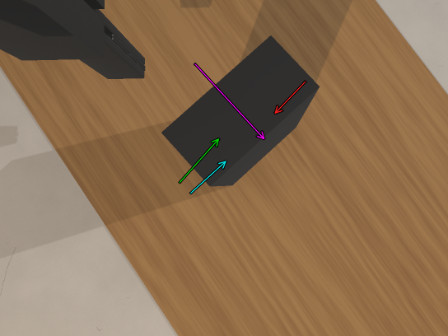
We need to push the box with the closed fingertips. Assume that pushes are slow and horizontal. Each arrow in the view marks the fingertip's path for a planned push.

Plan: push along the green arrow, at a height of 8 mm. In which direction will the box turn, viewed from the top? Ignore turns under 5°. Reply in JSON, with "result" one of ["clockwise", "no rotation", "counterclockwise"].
{"result": "clockwise"}
